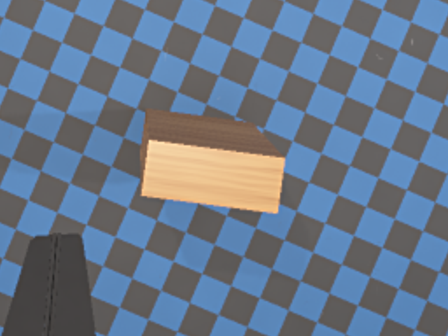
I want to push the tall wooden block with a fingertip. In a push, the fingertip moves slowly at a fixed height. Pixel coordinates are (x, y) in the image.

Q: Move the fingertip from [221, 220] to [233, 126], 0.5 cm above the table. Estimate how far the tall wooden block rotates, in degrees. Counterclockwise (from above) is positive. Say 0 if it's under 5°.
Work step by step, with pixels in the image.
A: In the image, it goes mostly up.
The center of mass is at [203, 154]. Projected to the push's height, it's at [197, 138].
The push's line passes right of the center of mass.
Pushing up, right of the center of mass, turns it counterclockwise.
Answer: 35
